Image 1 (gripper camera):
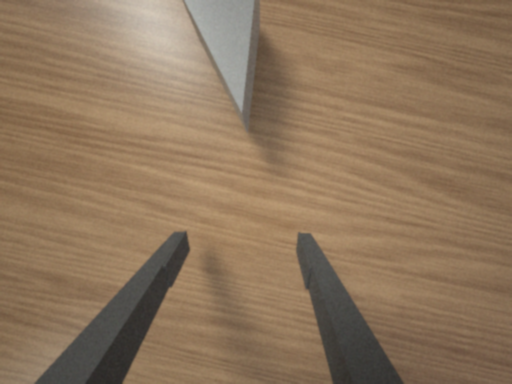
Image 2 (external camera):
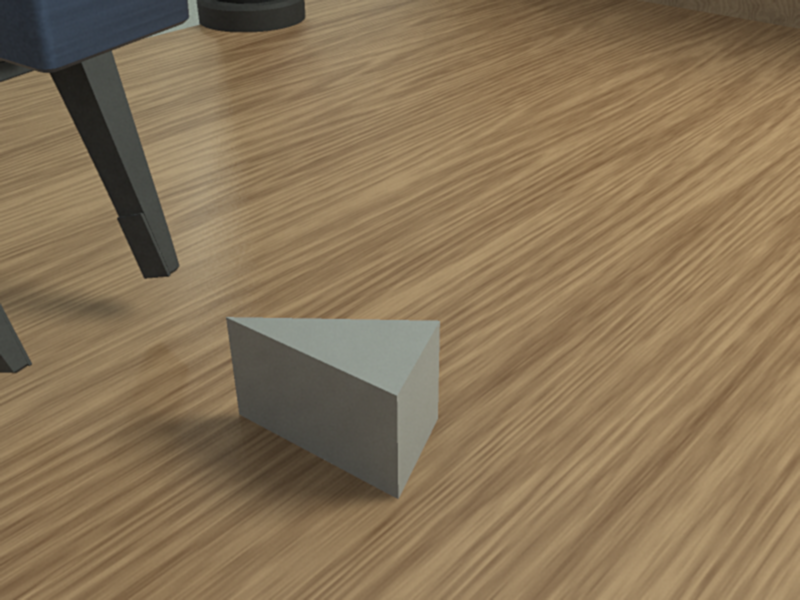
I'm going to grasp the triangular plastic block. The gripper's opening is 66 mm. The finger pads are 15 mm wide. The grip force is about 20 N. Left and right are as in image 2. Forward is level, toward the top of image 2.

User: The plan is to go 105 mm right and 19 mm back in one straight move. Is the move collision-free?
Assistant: No.
